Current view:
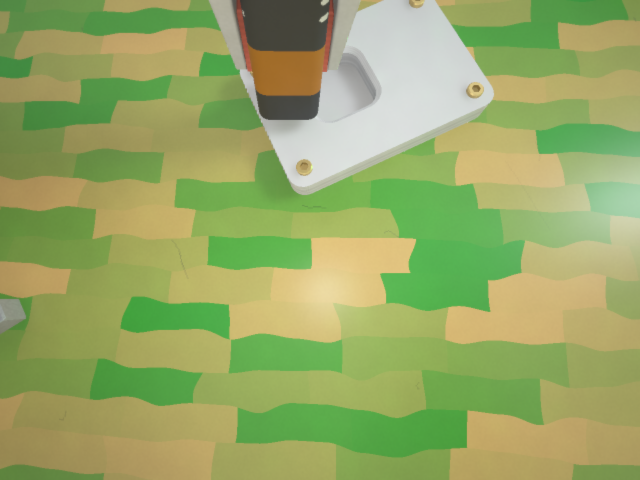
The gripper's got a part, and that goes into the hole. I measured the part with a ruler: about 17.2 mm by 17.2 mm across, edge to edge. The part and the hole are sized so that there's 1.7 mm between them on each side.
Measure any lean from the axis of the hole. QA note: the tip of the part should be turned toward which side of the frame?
Right
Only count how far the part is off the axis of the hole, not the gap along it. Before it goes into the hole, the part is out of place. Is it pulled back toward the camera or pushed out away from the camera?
Pulled back
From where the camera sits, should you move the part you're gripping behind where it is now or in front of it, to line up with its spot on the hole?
Behind
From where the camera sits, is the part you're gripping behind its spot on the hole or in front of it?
In front
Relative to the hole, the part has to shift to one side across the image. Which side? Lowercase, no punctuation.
right
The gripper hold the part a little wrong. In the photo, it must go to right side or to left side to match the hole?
Right side
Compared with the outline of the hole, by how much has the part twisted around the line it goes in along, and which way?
Clockwise, 22°.
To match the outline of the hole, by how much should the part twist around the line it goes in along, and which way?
Anticlockwise, 22°.
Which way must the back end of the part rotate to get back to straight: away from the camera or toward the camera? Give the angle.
Toward the camera, 4°
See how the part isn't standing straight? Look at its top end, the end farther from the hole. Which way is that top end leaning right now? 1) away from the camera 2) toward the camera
1
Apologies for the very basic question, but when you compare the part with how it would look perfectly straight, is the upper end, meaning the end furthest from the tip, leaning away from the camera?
Yes
